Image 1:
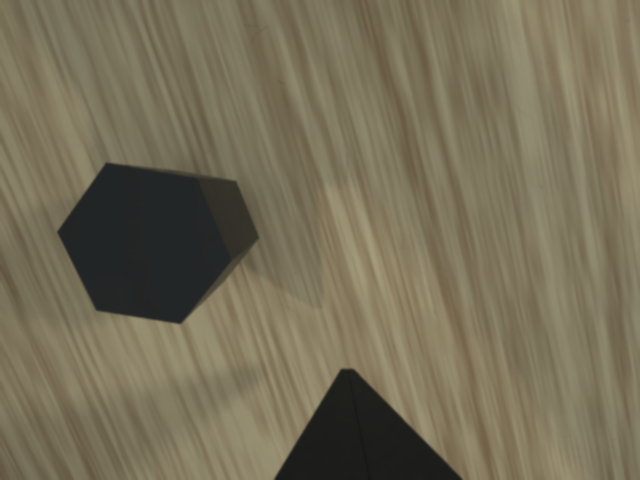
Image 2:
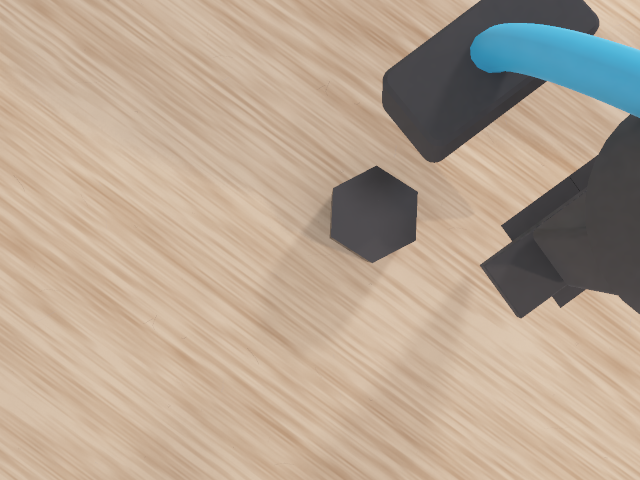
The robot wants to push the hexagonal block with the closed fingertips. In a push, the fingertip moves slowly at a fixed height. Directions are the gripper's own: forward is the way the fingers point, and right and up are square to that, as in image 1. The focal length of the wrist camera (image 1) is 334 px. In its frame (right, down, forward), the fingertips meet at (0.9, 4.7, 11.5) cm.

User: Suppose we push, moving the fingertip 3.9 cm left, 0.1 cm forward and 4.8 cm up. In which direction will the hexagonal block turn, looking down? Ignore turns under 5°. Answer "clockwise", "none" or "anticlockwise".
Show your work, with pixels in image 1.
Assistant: The push goes from (346, 375) to (231, 236).
In image 1, it goes mostly up.
The center of mass is at (177, 235). Projected to the push's height, it's at (169, 238).
The push's line passes right of the center of mass.
Pushing up, right of the center of mass, turns it counterclockwise.
Answer: anticlockwise

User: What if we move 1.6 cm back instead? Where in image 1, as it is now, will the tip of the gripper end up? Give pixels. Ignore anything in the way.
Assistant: (350, 407)

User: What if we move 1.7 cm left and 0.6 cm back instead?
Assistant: (296, 384)
